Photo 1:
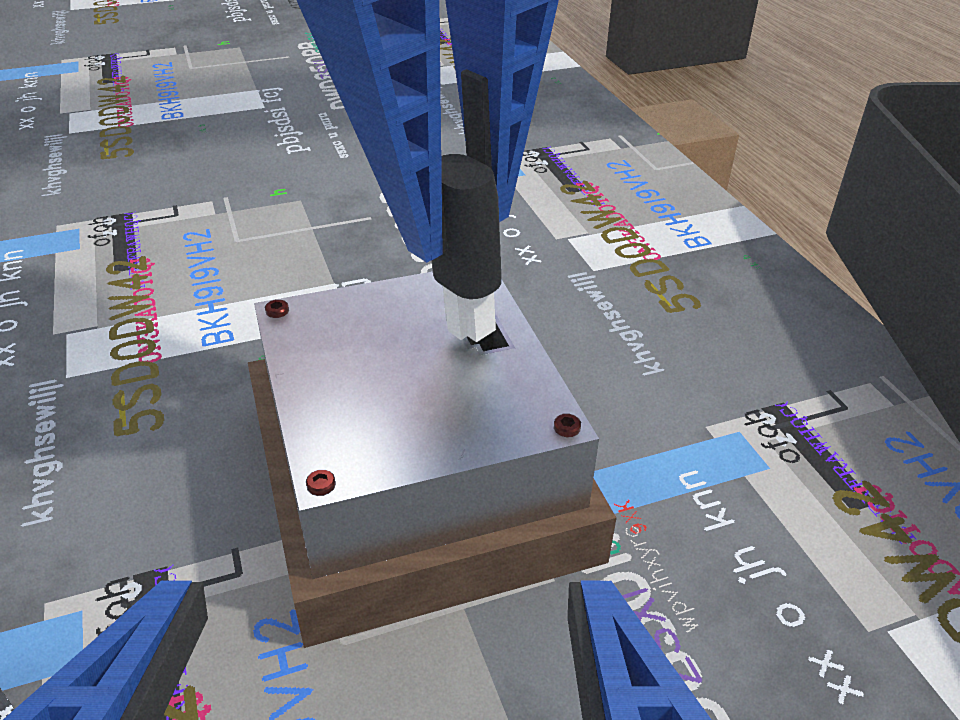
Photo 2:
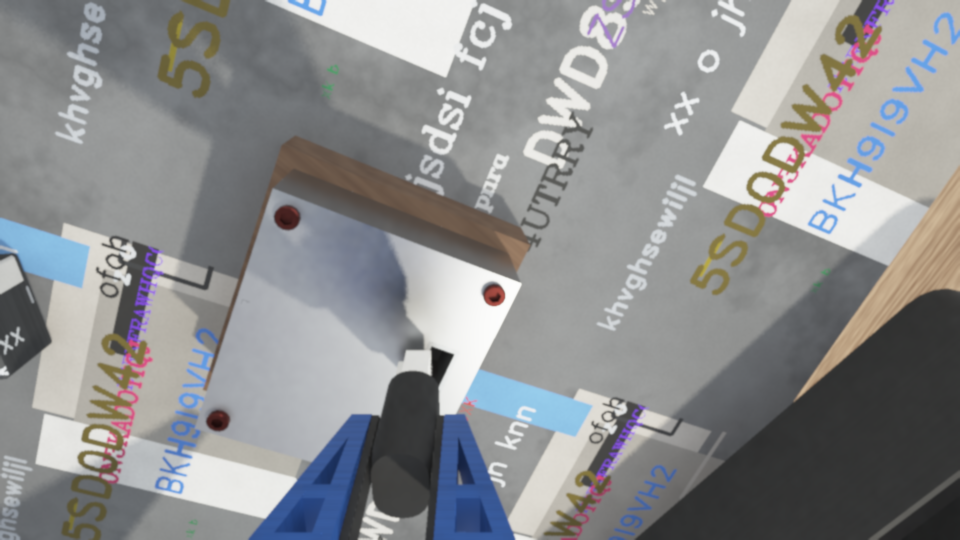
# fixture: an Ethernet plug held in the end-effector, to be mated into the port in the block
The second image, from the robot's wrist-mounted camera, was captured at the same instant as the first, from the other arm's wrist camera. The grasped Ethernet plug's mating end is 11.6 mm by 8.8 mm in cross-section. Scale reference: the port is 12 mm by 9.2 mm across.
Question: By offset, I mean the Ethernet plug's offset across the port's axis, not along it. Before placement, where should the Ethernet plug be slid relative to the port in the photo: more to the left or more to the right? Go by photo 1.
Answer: It should be slid more to the right.
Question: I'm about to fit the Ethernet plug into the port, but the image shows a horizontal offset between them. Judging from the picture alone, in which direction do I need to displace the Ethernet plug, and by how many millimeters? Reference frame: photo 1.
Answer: Right, 4.6 mm.
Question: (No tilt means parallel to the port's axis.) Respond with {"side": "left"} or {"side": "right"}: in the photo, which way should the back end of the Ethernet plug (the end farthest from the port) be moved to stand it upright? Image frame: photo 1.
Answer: {"side": "right"}
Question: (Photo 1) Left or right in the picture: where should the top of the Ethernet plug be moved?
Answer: Right
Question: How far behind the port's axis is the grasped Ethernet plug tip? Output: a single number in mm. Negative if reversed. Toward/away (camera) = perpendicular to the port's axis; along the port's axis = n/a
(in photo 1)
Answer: -1.4
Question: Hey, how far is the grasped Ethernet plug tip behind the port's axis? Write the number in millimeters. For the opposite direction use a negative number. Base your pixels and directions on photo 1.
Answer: -1.4
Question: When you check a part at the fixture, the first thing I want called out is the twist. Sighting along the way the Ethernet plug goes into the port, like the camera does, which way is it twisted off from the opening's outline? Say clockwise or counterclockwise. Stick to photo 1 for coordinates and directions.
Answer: counterclockwise
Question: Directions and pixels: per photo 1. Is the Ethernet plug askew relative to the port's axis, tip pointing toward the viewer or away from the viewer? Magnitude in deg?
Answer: 2.6° away
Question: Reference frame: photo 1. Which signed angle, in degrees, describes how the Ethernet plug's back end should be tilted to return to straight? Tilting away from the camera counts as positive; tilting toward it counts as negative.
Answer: +2.6°
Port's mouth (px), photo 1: (488, 334)
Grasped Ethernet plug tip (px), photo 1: (470, 326)
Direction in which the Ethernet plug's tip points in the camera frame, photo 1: [0.05, 0.73, 0.68]
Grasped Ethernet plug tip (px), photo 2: (419, 368)
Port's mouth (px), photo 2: (435, 367)
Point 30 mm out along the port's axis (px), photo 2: (437, 436)
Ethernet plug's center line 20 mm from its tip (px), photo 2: (412, 412)
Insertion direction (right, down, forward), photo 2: [-0.08, -0.37, 0.93]
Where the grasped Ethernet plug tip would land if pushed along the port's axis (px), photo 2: (419, 361)
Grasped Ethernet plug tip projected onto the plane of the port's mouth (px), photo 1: (470, 337)
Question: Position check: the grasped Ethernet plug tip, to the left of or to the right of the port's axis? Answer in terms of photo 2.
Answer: Left
